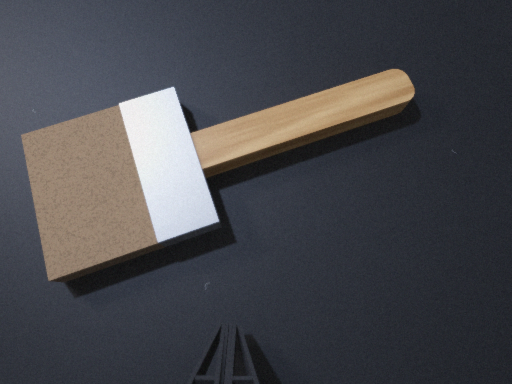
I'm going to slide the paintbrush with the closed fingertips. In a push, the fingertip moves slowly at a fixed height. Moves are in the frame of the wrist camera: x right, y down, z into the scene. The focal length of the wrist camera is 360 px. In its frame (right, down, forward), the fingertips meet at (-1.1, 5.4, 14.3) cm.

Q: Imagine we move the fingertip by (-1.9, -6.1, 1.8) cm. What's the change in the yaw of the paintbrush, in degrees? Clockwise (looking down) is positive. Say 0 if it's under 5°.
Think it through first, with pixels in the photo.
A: The push goes from (229, 329) to (190, 178).
In the photo, it goes mostly up.
The center of mass is at (184, 160).
The push's line passes through the center of mass.
Pushing up, through the center of mass, slides it with almost no turn.
Answer: 0
